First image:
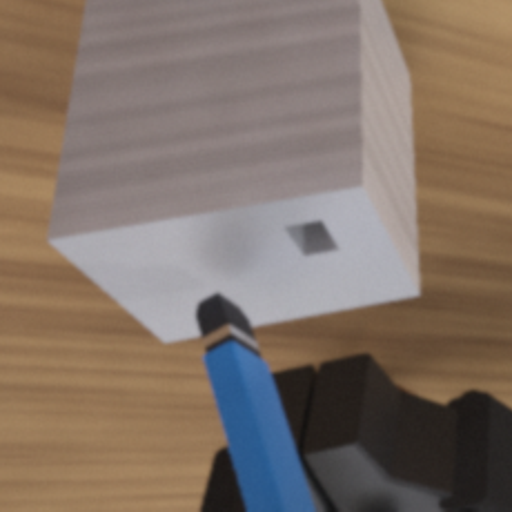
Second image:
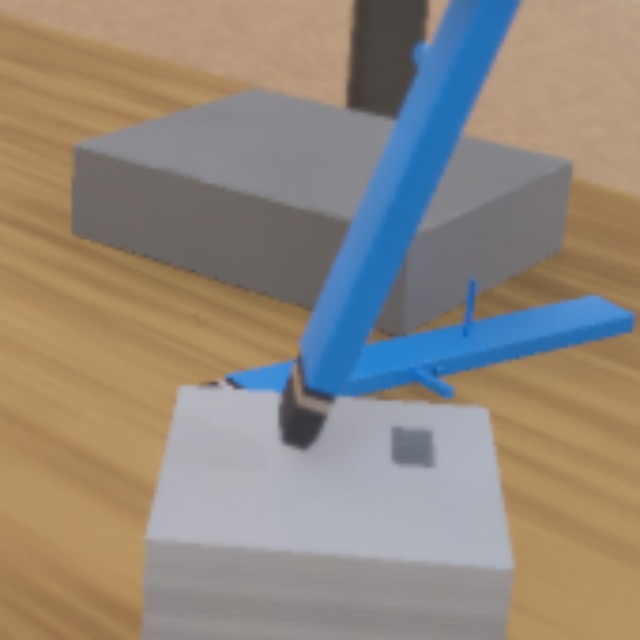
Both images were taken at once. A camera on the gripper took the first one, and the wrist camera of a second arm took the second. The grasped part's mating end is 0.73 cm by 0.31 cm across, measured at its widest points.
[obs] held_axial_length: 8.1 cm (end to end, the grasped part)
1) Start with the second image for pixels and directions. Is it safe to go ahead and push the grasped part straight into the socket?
Not yet. Tilt the grasped part's rear end 18° left, pivoting on its tip. Twist it 6° clockwise, as seen from its rear end. Shift the grasped part 0.012 m right and 0.006 m away from the camera. Then slide it straight in.
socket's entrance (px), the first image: [312, 238]
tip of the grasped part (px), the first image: [218, 304]
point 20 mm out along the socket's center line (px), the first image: [310, 417]
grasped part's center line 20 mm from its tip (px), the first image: [268, 465]
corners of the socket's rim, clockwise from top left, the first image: [283, 227], [321, 220], [340, 249], [303, 256]
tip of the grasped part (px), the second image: [291, 433]
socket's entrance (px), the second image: [412, 446]
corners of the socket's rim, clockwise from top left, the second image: [391, 426], [432, 429], [435, 467], [392, 464]
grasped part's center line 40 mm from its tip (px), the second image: [463, 48]
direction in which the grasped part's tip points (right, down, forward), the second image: [-0.33, 0.86, 0.39]
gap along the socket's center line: 0.003 m
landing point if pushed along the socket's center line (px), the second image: [289, 464]
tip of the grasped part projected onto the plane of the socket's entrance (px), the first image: [220, 277]
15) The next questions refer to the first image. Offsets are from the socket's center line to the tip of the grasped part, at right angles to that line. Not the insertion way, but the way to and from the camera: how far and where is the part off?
9 mm too far from the camera
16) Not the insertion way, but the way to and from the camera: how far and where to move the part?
9 mm closer to the camera
